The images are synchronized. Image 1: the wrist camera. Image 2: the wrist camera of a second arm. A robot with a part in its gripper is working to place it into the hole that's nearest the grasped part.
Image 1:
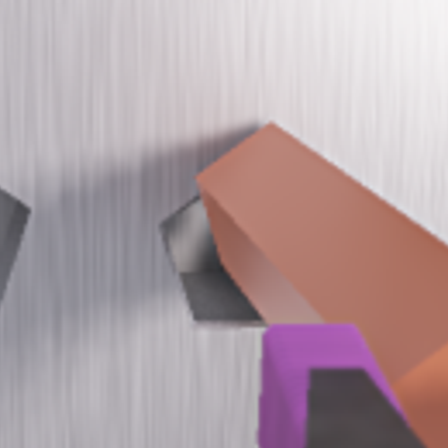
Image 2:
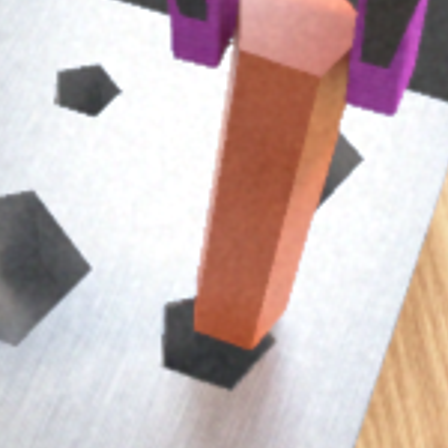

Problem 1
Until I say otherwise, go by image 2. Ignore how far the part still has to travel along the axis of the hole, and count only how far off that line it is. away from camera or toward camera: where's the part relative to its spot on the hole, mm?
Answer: away from camera, 9.7 mm

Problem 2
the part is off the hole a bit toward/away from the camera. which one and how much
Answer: away, 9.7 mm

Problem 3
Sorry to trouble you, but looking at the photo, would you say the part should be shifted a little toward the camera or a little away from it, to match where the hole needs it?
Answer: toward

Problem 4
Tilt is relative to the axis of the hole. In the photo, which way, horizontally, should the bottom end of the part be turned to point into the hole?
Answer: Right

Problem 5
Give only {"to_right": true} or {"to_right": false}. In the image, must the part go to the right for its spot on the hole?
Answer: {"to_right": false}
